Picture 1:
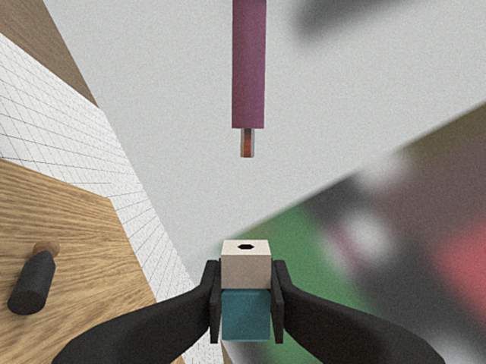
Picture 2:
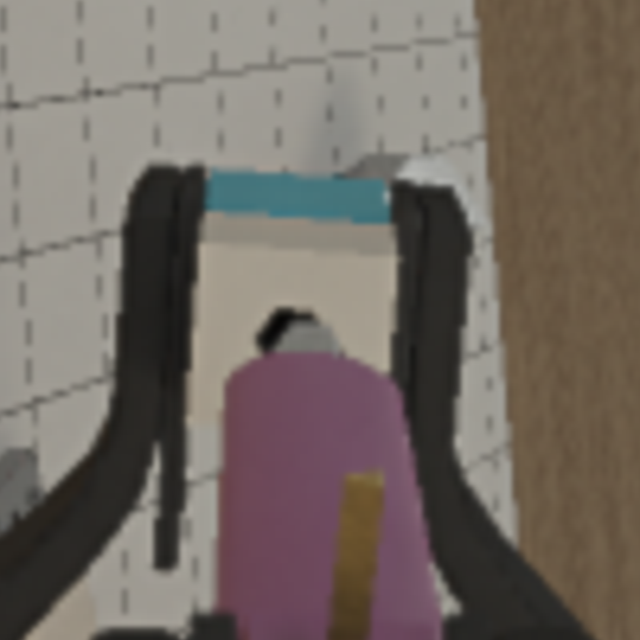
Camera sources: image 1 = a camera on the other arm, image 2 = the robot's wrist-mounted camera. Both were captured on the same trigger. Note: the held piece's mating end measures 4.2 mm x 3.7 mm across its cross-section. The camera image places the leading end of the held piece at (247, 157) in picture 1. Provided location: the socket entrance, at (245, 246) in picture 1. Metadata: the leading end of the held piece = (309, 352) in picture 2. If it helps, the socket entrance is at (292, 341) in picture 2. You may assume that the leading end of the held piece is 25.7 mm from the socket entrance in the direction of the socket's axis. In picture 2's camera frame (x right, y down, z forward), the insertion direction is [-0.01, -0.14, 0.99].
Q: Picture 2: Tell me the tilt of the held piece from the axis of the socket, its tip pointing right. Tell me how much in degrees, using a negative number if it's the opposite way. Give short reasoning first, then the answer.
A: Tip at (309, 352)
30 mm back along its center line: (322, 533)
If it were straight, that would be at (314, 533)
The difference has a component of 7.6 px right
At about 21.72 px/mm, that's 7.6 / 21.72 = 0.3 mm
Its back end leans asin(0.3 / 30) = 1° that way, so its tip points left
Answer: -1

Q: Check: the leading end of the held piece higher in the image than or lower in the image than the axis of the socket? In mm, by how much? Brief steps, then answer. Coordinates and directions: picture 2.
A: Tip at (309, 352), socket at (292, 341)
Gap along the axis ≈ 25.7 mm
Pushed straight in, it lands at (306, 247)
Its miss has a component of 93.5 px up in the image
Scale that way ≈ 14.31 px/mm
Offset = 93.5 / 14.31 = 6.5 mm
Answer: 6.5 mm higher

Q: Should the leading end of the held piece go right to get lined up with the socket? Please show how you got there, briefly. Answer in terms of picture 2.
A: Tip at (309, 352), socket at (292, 341)
Gap along the axis ≈ 25.7 mm
Pushed straight in, it lands at (306, 247)
Its miss has a component of 14.5 px right
Scale that way ≈ 14.7 px/mm
Offset = 14.5 / 14.7 = 1.0 mm
Answer: no
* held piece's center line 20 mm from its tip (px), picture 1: (248, 89)
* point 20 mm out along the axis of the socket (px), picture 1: (245, 178)
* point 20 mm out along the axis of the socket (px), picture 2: (292, 431)
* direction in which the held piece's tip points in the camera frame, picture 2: [-0.02, -0.14, 0.99]
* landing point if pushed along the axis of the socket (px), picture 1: (247, 239)

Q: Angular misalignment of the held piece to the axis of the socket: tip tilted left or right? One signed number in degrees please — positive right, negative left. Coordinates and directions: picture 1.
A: -1
